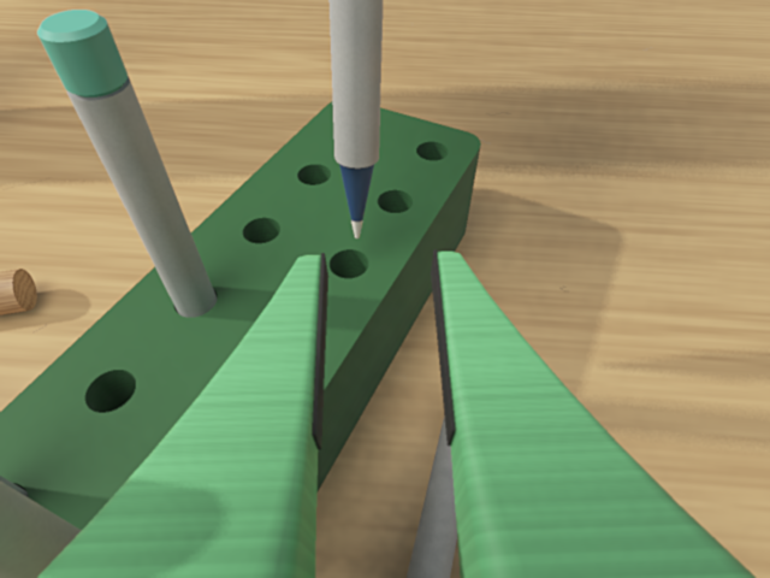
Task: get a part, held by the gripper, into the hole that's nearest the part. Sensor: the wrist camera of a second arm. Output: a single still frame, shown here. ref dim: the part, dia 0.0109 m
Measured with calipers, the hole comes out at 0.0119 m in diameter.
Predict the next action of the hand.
Swing the part's rear end 2 degrees left and 8 degrees toward the camera, pivoting on its bottom. Move the part 3 mm left and 1 mm away from the camera. Then guide it straight in.
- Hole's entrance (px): (348, 263)
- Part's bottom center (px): (357, 237)
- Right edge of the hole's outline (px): (368, 262)
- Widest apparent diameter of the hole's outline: 40 px
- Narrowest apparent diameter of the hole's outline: 29 px
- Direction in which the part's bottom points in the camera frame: [-0.03, 0.74, 0.67]
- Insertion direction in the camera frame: [-0.01, 0.64, 0.77]
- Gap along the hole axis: 11 mm
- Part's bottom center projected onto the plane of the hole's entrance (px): (358, 264)
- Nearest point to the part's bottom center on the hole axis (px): (347, 236)
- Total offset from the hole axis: 3 mm
